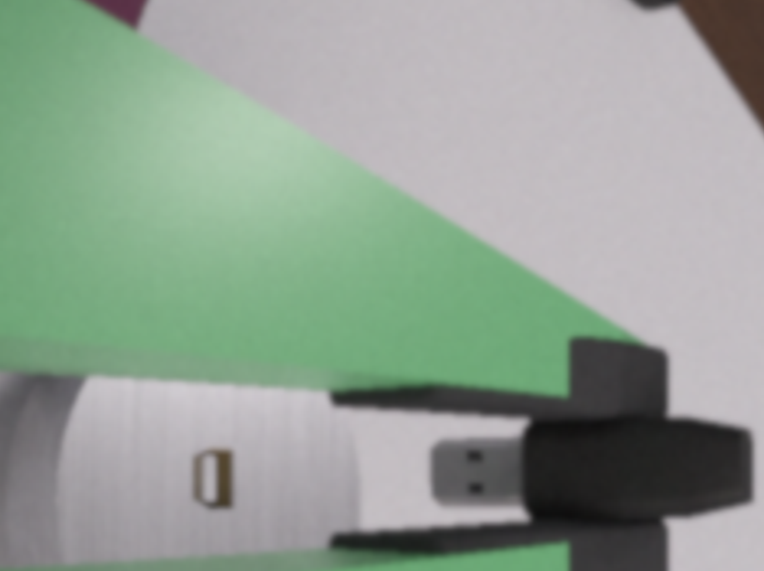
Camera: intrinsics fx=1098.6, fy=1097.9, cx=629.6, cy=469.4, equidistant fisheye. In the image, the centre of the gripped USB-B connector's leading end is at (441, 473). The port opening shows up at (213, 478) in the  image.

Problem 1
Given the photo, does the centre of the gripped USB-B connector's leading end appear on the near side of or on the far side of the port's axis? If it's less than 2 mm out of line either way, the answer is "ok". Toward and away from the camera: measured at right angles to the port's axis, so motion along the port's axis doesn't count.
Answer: ok
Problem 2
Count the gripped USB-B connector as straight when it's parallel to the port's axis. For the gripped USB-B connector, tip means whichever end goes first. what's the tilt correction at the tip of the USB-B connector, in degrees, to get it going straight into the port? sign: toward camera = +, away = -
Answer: -14°
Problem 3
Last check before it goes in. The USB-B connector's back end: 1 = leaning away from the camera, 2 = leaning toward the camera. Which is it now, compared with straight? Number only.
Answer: 1
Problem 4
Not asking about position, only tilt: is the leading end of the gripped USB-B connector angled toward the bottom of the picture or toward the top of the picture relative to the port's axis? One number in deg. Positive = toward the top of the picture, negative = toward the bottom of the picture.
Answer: 0
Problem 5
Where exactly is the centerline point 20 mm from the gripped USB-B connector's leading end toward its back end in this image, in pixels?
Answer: (607, 469)
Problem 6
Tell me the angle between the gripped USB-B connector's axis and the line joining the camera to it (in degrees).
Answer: 66
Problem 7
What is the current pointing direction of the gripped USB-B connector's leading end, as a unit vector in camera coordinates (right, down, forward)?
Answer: [-0.97, 0.02, 0.24]
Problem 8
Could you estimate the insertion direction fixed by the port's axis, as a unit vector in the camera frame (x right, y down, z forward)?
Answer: [-0.88, 0.02, 0.47]
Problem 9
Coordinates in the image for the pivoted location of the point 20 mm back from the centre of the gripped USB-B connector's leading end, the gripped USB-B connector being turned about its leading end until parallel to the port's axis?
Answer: (590, 470)
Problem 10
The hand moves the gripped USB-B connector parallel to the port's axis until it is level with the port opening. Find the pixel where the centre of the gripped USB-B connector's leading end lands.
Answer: (209, 478)
